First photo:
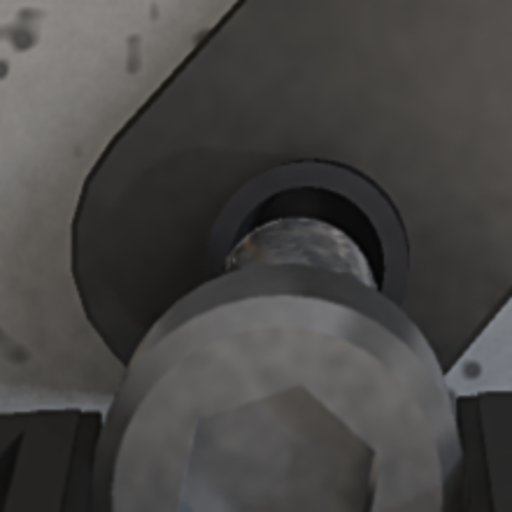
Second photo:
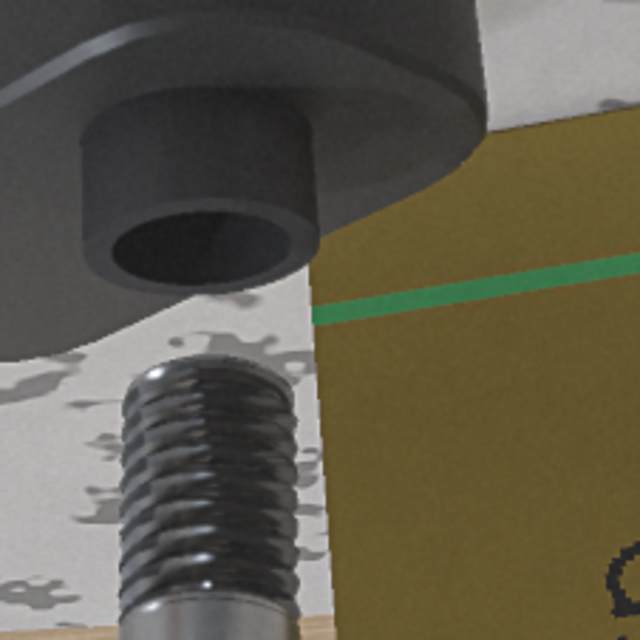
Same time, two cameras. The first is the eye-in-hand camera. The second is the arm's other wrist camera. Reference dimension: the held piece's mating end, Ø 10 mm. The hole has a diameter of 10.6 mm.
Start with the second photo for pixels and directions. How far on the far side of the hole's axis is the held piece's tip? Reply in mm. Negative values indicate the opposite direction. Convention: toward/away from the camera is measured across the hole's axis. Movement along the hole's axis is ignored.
-1

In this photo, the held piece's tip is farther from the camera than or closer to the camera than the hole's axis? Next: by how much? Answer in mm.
Closer, 1 mm

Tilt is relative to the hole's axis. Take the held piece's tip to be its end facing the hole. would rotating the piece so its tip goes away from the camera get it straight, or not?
no

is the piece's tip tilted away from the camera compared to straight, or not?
yes

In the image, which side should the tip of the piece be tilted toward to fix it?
Left

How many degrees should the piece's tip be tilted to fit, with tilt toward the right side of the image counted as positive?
-3°
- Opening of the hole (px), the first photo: x=306, y=267
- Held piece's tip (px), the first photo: x=296, y=295
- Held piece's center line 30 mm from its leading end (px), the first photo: x=278, y=486
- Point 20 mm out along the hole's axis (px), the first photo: x=280, y=301
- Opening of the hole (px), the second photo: x=202, y=249
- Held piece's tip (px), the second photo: x=209, y=396
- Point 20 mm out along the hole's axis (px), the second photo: x=219, y=588
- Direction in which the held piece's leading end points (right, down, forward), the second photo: [-0.01, -0.76, 0.65]
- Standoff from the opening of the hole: 9 mm
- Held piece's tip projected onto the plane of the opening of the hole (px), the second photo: x=201, y=243
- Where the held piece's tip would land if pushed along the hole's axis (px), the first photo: x=306, y=279

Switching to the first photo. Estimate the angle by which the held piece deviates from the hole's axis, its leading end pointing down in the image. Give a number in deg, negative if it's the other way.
-8

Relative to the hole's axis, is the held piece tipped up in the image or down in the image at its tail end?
Down
